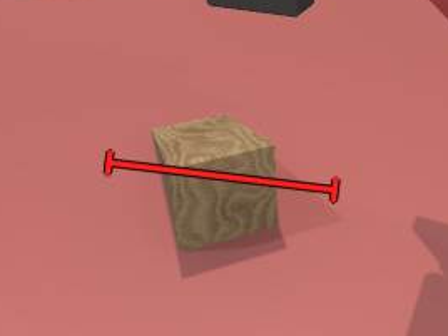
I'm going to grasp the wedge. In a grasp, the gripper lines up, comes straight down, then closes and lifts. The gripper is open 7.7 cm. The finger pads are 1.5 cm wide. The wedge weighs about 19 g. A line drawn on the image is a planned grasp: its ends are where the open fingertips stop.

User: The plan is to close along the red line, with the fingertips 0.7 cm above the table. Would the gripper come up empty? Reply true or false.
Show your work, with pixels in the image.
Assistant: Open fingertips: [108, 162] and [334, 190]
Way in: clear.
The fingers overlap it by 2.0 cm from their tips.
Width at the pads: 4.3 cm
Once gripped, the pads press on it about 5° from head-on.
Weight: about 19 g
Center of mass: [209, 165], 0.4 cm horizontally from the middle of where it's gripped
The pads can hold that.
Answer: false
